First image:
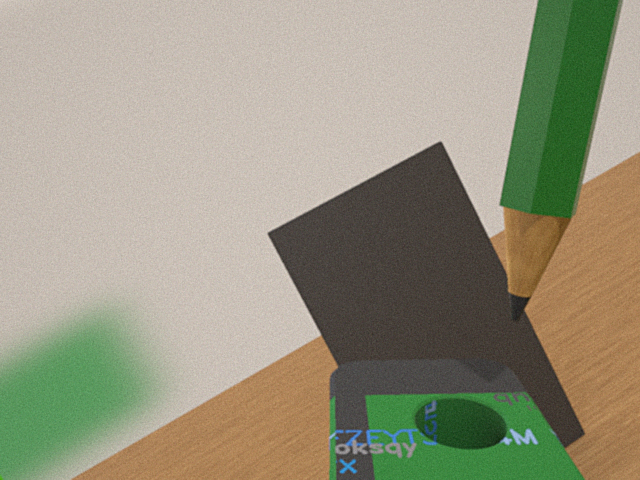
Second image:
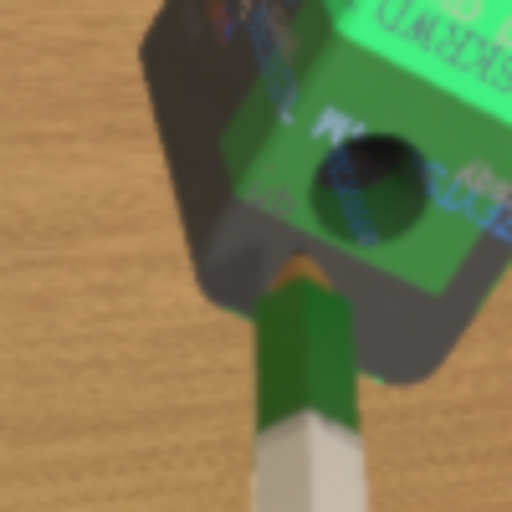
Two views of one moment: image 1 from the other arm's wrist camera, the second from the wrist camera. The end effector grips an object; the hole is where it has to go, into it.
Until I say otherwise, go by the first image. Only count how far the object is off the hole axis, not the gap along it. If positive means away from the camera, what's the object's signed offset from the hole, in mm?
+5.2 mm
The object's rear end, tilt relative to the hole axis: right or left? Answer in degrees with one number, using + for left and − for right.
-7
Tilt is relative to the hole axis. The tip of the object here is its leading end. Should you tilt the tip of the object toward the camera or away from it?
away
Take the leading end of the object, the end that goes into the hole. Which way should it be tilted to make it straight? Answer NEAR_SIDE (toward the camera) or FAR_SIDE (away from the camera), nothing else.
FAR_SIDE
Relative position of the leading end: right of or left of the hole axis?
Right
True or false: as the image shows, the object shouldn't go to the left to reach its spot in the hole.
False
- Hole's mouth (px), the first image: (460, 419)
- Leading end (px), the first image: (514, 319)
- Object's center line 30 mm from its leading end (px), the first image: (574, 27)
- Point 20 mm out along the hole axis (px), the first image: (467, 239)
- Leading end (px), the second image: (299, 253)
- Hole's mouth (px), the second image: (371, 191)
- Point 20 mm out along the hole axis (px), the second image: (418, 314)
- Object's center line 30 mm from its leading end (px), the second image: (306, 445)
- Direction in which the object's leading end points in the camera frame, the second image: [0.00, -0.60, 0.80]
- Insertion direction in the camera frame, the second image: [-0.13, -0.63, 0.76]
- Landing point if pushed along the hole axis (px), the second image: (280, 194)
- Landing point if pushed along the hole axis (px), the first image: (509, 401)
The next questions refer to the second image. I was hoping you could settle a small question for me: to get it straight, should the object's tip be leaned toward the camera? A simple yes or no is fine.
Yes
